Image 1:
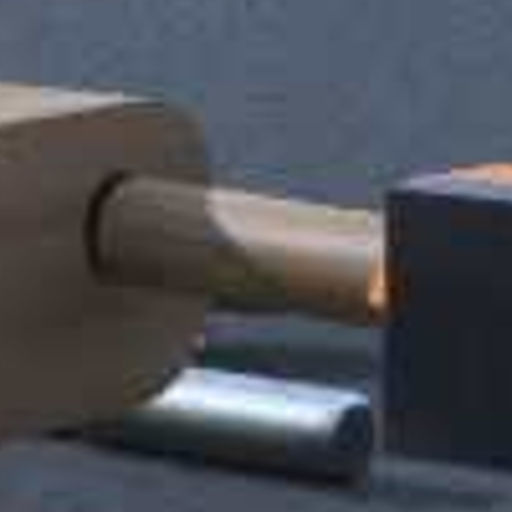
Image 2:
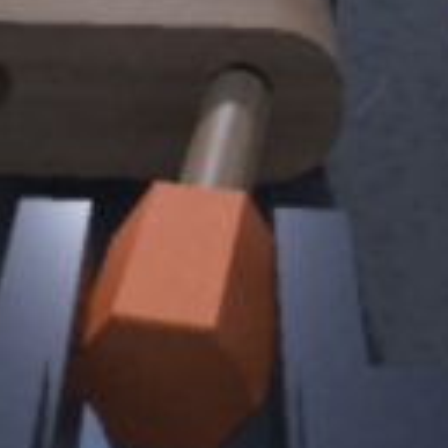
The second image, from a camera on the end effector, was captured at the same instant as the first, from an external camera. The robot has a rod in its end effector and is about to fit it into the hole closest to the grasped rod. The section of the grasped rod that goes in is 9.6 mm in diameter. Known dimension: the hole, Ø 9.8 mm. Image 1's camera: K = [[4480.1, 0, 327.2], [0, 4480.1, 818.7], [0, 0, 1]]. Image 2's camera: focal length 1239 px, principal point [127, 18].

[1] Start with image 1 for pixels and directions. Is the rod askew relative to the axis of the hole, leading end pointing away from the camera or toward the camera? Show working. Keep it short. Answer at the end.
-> Leading end at [122, 229]
20 mm back along its center line: [291, 257]
If it were straight, that would be at [311, 252]
The difference has a component of 17.5 px toward the camera
At about 6.22 px/mm, that's 17.5 / 6.22 = 2.8 mm
Its back end leans asin(2.8 / 20) = 8° that way, so its leading end points away from the camera
Final answer: away

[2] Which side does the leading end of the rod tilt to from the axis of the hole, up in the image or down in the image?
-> up
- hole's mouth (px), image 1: [116, 227]
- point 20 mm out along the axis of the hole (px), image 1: [305, 250]
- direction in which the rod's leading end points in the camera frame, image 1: [-0.75, -0.21, 0.63]
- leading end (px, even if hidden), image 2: [239, 93]
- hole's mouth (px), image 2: [239, 90]
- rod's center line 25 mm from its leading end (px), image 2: [214, 188]
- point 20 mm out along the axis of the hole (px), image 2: [241, 165]
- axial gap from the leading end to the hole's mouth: 0.6 mm
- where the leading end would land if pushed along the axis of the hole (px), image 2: [239, 91]
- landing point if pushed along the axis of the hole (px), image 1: [117, 228]
